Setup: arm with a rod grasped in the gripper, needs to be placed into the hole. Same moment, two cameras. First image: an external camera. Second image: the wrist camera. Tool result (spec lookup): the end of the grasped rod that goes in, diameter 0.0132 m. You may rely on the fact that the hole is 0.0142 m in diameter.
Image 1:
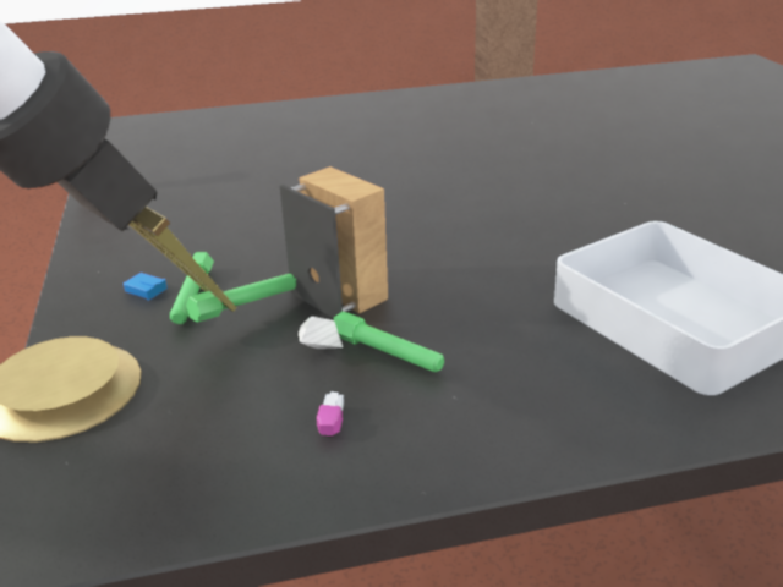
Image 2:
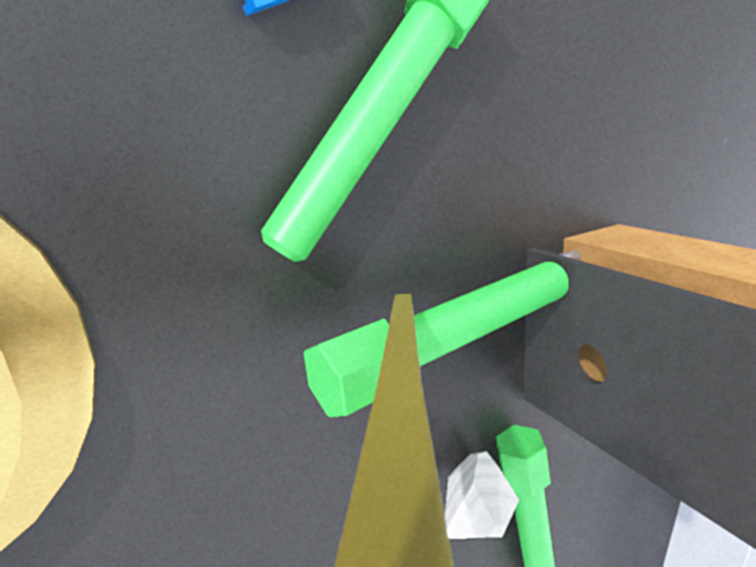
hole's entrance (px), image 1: (313,276)
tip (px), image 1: (292,281)
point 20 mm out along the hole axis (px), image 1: (293,285)
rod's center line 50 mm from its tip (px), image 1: (241,295)
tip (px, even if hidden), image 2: (554,278)
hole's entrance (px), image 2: (588,364)
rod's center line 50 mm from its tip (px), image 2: (452,324)
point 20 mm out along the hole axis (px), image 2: (546,382)
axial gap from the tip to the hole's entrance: 2 mm
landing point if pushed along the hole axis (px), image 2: (558,277)
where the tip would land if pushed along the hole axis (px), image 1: (294,280)
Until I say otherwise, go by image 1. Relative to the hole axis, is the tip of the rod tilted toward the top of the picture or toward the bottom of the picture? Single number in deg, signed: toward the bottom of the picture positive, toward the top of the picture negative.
7
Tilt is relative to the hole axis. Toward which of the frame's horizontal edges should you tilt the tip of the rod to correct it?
Toward the top edge
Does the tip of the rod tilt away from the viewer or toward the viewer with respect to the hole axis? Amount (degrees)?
away, 5°
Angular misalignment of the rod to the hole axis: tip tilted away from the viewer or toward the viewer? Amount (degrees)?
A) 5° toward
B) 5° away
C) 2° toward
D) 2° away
B
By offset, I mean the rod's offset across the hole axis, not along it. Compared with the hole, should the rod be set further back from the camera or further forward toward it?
Further forward
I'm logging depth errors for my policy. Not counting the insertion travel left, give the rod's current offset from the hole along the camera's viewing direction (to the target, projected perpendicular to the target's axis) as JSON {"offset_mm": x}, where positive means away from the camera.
{"offset_mm": 31}
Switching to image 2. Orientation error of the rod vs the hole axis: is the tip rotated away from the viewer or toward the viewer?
away
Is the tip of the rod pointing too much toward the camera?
No
